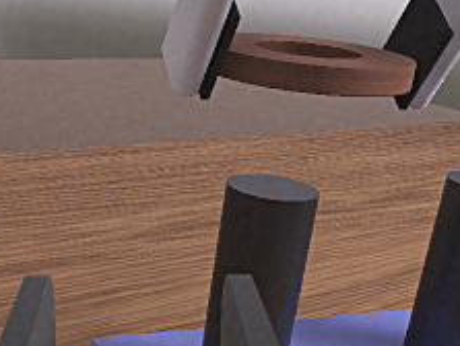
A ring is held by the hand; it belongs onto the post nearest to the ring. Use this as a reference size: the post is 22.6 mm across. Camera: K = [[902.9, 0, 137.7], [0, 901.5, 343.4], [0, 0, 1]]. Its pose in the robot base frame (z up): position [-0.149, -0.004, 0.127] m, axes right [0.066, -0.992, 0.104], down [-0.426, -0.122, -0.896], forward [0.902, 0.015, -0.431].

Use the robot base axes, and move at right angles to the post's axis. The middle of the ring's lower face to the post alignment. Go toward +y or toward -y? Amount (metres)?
+y, 0.003 m
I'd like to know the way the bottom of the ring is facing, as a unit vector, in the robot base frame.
[0.01, -0.02, -1.00]
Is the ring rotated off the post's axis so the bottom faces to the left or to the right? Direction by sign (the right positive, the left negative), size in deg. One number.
1
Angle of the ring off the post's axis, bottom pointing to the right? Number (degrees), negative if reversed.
1
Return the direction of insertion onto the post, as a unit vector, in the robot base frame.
[0.00, 0.00, -1.00]
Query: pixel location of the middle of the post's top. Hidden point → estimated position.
(273, 186)
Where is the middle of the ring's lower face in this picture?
(303, 75)
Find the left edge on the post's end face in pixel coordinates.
(226, 179)
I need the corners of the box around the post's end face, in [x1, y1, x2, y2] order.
[226, 173, 319, 201]
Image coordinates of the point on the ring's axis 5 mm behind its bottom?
(307, 52)
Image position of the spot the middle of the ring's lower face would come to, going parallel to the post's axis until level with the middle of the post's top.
(283, 186)
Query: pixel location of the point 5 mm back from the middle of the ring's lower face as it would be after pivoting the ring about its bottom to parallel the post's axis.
(307, 53)
